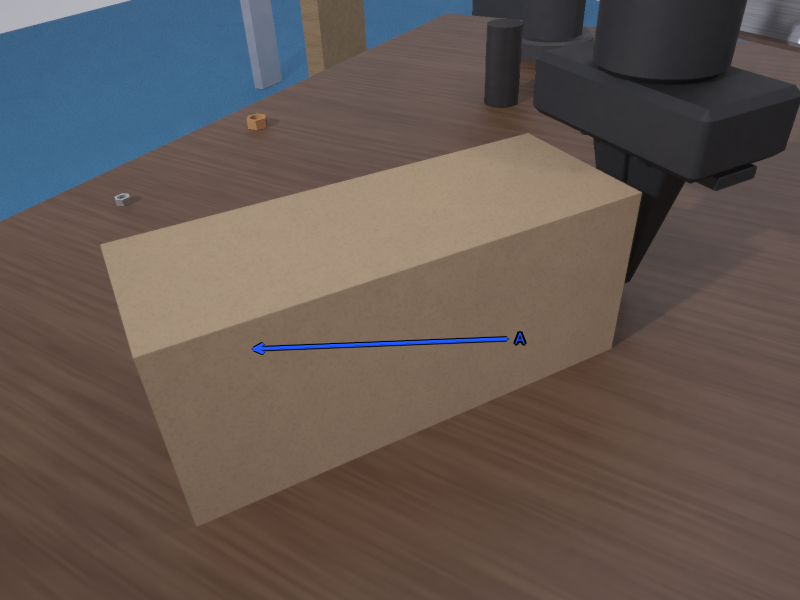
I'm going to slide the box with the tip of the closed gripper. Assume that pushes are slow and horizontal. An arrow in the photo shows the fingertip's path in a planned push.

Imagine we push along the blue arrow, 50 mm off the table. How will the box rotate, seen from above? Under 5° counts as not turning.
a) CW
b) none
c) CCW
a
